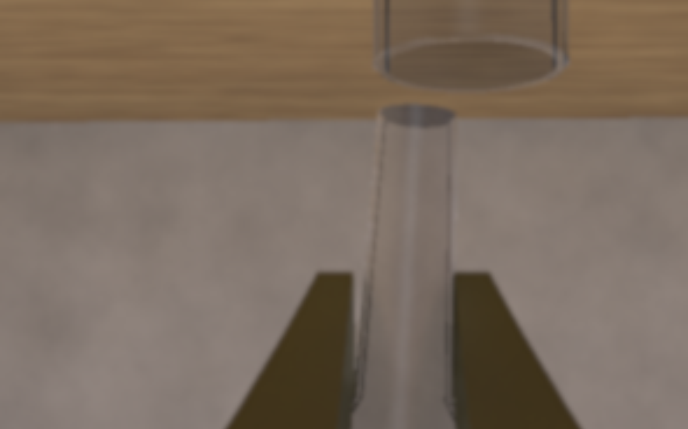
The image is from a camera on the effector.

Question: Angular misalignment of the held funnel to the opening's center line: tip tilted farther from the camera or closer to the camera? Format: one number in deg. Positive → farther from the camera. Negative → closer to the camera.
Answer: 0
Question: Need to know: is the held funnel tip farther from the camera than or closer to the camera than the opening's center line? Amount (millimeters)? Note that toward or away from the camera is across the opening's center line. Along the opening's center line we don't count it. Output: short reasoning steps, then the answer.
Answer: Tip at (417, 114), opening at (470, 67)
Gap along the axis ≈ 6.4 mm
Pushed straight in, it lands at (417, 65)
Its miss has a component of 2.7 px closer to the camera
Scale that way ≈ 2.17 px/mm
Offset = 2.7 / 2.17 = 1.2 mm
Final answer: 1.2 mm closer
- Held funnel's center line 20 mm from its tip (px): (410, 266)
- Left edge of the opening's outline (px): (385, 68)
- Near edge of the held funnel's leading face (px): (416, 104)
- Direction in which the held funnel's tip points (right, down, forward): [0.05, -1.00, 0.03]
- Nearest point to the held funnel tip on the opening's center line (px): (470, 115)
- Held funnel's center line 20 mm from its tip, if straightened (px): (417, 266)
